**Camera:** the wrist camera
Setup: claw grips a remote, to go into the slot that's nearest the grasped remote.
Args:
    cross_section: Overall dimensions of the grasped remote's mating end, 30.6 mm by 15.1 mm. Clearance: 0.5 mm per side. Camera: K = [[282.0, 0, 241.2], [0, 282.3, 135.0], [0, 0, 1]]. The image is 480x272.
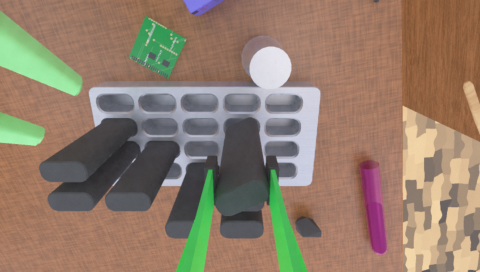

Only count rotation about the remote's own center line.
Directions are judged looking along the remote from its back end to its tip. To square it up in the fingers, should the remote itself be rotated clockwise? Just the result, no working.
Yes
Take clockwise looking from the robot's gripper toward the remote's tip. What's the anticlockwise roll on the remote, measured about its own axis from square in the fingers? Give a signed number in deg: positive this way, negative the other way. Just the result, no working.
25.9
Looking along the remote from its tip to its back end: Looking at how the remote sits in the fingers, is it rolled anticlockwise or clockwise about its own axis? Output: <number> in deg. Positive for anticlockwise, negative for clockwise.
-25.9
